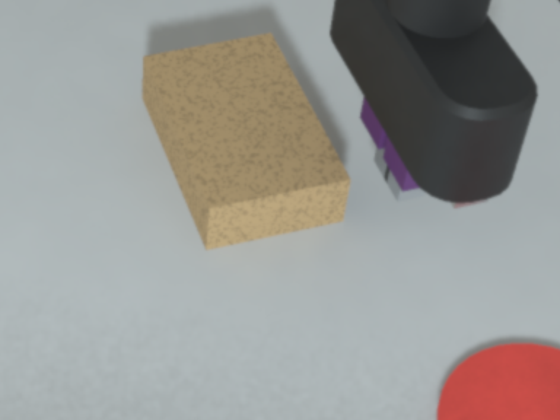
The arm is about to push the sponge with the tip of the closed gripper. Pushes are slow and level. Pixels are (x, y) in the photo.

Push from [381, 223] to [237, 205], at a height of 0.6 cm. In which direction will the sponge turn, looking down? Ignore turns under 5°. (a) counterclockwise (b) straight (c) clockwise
c
